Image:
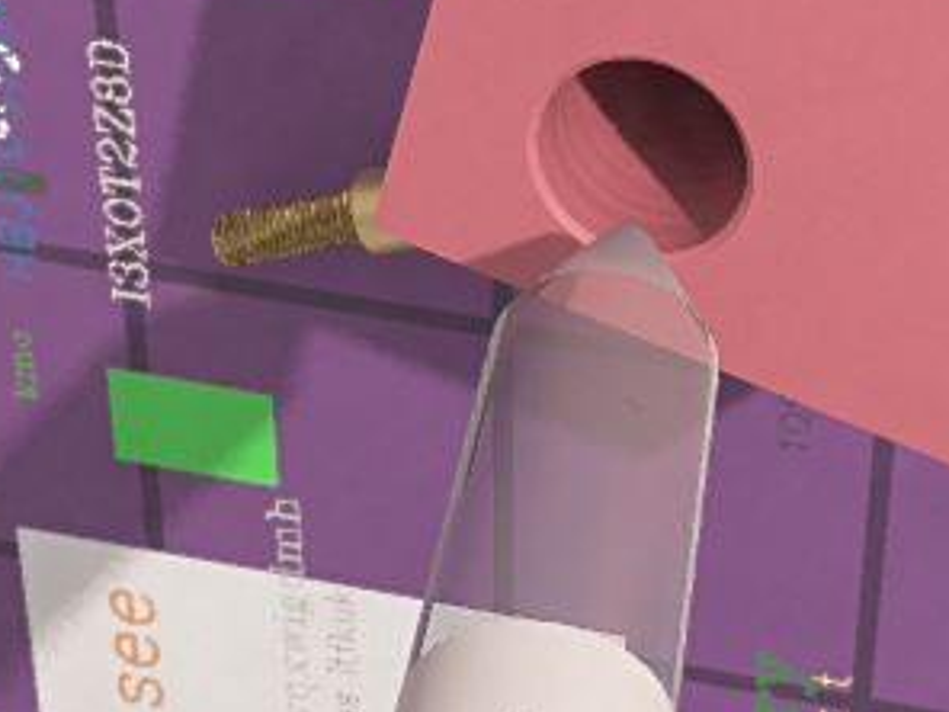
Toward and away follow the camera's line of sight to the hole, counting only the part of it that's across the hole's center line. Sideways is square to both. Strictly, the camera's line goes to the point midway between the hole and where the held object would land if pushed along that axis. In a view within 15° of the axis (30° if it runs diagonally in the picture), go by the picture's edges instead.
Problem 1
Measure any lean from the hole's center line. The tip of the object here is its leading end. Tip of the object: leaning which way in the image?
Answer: Left
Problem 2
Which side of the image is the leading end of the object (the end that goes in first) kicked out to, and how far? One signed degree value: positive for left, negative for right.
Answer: 11°
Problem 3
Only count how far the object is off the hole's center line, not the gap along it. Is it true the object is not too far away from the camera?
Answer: No
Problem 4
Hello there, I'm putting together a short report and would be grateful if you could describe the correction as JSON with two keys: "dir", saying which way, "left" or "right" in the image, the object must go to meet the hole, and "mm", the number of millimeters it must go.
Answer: {"dir": "left", "mm": 3}
